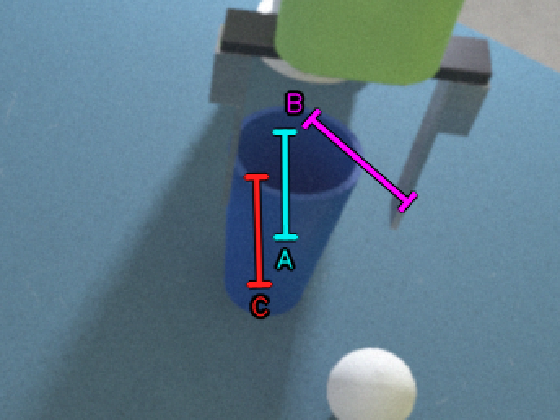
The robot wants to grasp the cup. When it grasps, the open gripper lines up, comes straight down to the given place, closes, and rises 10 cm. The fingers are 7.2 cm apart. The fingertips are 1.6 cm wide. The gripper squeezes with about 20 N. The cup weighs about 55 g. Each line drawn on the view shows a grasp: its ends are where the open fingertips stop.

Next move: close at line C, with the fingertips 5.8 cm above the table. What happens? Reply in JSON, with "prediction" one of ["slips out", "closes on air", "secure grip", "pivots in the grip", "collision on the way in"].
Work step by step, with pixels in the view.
Open fingertips: (259, 284) and (256, 176)
Way in: a finger hits the cup at (266, 113).
Answer: {"prediction": "collision on the way in"}
